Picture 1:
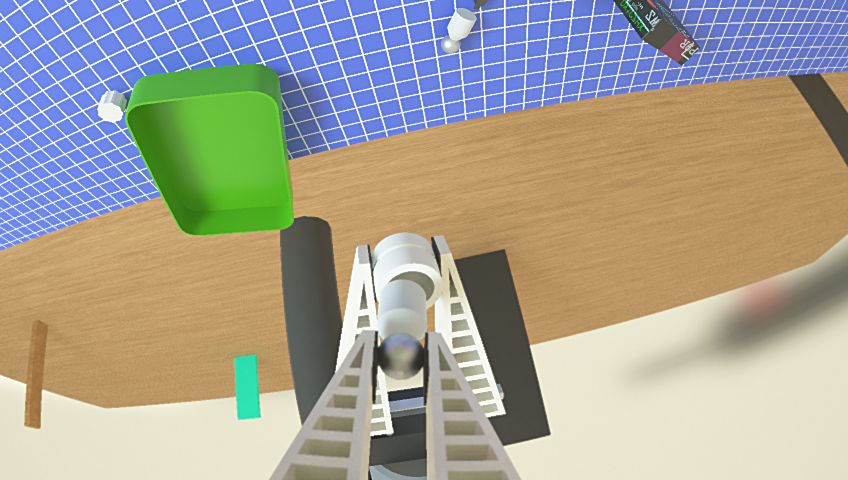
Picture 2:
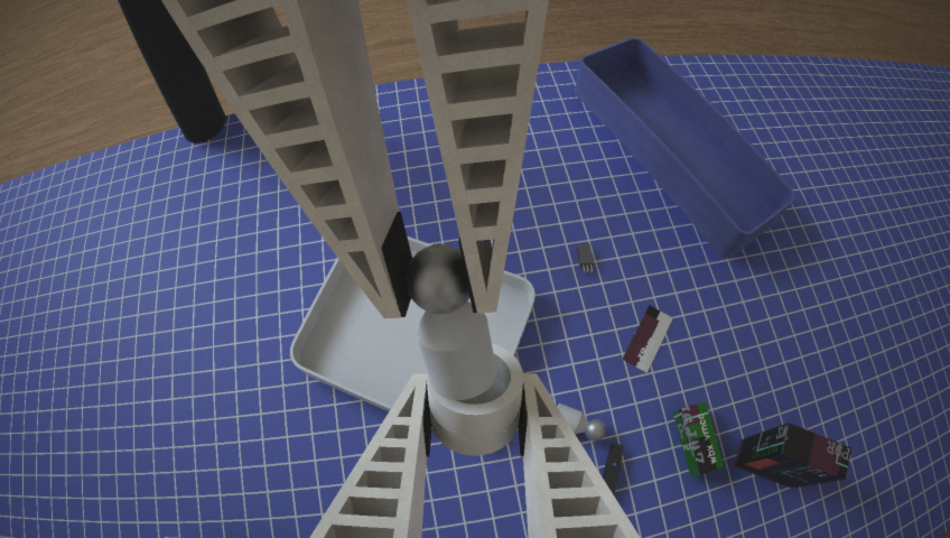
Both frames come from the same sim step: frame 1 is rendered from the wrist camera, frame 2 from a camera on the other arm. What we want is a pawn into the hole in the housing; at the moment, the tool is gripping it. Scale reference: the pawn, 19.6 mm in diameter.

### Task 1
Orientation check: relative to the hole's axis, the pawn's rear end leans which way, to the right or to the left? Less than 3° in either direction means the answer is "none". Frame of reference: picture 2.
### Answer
left
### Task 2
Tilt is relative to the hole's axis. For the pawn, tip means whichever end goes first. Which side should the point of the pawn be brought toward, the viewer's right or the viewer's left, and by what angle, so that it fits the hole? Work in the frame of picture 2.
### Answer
The viewer's left, 9°
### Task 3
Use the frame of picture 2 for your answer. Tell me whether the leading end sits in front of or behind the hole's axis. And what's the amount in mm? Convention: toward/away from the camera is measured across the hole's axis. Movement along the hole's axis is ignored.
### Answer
in front, 1.7 mm
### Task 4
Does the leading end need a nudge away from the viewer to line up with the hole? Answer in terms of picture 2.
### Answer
yes
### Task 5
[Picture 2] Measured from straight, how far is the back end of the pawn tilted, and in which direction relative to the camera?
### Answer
5°, away from the camera
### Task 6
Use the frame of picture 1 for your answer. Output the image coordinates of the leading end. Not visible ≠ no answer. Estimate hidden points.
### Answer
(402, 297)
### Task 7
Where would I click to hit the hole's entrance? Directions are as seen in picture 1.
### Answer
(409, 290)
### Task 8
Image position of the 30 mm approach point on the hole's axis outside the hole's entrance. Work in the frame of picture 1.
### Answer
(421, 342)
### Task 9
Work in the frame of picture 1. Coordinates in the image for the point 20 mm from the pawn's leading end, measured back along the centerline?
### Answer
(401, 329)
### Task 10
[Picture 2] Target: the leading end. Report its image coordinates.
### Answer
(463, 376)
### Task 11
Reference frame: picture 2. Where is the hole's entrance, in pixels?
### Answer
(475, 375)
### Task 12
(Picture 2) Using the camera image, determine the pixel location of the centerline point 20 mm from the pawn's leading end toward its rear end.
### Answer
(451, 324)
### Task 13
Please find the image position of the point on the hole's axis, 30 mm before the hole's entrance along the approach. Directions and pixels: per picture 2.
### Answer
(475, 301)
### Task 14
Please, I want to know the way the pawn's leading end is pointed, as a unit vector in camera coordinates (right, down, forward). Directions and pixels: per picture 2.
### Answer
[0.15, 0.82, 0.55]
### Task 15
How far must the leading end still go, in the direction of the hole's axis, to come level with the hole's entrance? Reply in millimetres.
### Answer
1.9 mm
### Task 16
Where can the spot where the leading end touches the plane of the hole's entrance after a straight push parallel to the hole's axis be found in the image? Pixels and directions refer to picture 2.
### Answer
(463, 380)
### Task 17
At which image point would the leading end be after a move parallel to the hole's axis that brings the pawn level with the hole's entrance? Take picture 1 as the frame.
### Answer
(402, 294)
